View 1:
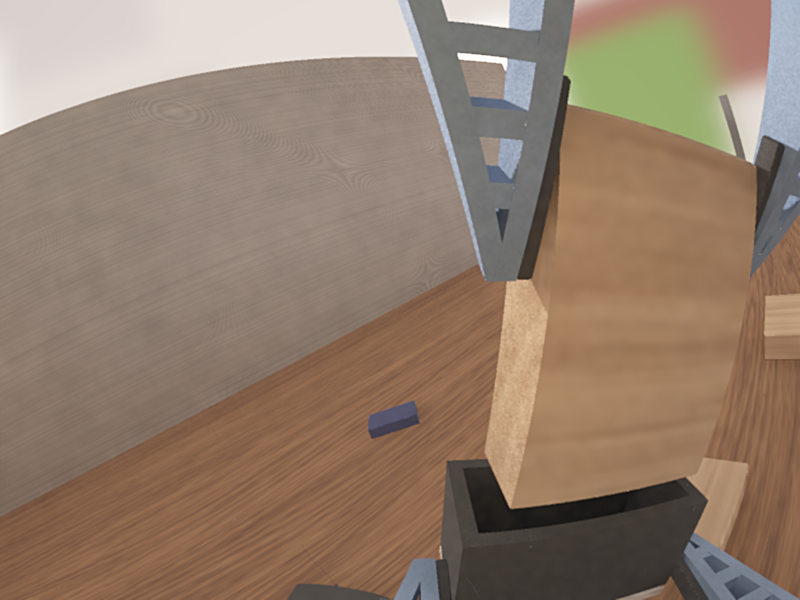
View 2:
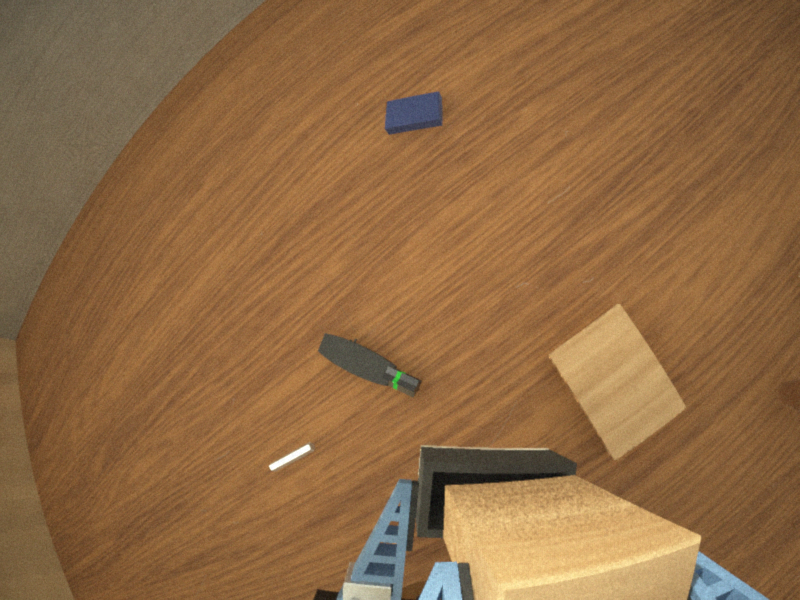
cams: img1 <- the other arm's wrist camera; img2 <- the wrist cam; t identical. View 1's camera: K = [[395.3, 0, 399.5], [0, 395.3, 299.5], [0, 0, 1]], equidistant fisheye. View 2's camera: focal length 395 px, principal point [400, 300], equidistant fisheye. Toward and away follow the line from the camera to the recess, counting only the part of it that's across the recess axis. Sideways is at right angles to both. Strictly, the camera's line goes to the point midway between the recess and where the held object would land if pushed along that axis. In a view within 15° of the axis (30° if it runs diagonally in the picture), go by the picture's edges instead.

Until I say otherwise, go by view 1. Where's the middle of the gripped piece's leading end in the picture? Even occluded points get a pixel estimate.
[595, 470]
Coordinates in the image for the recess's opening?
[578, 486]
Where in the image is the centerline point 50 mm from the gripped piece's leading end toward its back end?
[645, 190]
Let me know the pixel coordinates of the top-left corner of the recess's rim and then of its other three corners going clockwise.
[462, 467], [644, 447], [690, 495], [478, 533]
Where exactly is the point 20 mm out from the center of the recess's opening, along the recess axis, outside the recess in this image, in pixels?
[600, 391]
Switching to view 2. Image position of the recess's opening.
[499, 502]
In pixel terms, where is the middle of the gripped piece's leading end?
[511, 506]
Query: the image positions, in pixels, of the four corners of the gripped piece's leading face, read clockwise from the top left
[447, 487], [571, 477], [567, 521], [445, 533]
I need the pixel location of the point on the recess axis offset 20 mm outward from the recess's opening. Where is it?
[517, 525]
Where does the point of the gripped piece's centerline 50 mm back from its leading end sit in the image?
[588, 585]
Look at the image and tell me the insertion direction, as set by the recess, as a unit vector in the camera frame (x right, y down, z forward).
[0.02, 0.18, 0.98]
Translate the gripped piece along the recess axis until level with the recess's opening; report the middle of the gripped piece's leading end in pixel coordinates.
[508, 503]
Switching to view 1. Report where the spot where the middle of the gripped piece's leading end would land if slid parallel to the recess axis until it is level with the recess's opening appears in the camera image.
[591, 485]
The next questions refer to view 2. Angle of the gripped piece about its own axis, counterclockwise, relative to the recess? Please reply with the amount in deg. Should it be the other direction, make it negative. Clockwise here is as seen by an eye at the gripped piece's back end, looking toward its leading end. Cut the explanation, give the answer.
3.5
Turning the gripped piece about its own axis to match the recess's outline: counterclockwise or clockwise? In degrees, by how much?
clockwise, 3.5 degrees
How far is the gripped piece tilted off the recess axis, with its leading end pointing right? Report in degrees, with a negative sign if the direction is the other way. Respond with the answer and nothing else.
-2.9
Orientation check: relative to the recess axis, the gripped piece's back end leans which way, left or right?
right
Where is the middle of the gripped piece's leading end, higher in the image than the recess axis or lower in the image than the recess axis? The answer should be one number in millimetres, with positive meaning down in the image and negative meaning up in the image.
0.4
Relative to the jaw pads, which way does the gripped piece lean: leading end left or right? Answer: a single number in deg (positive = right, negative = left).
-3.0
